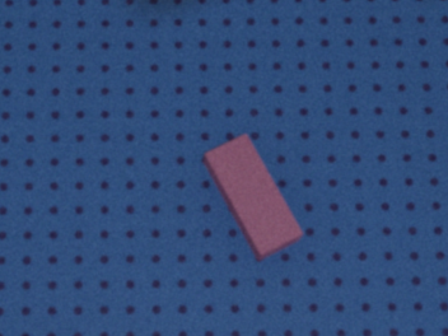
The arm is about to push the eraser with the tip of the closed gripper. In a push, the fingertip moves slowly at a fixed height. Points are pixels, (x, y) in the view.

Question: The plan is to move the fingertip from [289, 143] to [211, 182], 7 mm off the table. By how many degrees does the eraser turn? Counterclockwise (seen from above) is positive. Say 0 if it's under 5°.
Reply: 48
